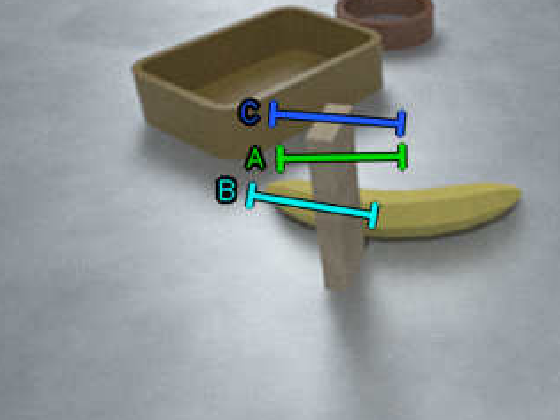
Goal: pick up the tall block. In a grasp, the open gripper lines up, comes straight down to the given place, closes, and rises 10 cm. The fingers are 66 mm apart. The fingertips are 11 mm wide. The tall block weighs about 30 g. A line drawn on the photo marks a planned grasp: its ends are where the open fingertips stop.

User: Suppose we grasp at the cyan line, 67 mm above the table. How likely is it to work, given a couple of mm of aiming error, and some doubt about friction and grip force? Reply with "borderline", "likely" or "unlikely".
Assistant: unlikely
